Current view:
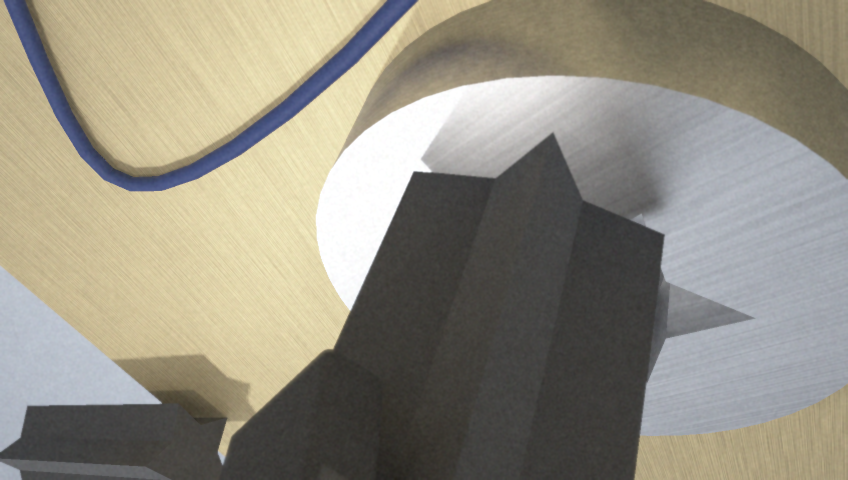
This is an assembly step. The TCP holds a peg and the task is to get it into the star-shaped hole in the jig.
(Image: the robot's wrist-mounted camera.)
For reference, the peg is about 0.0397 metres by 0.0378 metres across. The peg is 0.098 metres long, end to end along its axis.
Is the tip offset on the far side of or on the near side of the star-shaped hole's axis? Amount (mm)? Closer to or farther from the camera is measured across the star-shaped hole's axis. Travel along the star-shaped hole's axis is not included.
20.1 mm to the near side
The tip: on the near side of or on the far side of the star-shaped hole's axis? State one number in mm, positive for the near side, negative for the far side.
+20.1
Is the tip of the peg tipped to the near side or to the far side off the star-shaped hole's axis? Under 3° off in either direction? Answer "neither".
neither
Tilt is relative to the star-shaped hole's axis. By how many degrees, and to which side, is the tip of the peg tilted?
1.6° to the right
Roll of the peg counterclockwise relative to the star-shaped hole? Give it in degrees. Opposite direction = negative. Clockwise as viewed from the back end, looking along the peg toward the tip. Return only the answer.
+1.3
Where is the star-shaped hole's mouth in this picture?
(598, 306)
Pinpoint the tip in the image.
(529, 228)
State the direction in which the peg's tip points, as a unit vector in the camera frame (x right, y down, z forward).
[0.29, -0.73, 0.62]
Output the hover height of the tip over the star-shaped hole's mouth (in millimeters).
2.1
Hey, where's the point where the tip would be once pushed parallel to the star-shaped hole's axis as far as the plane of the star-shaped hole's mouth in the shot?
(531, 219)
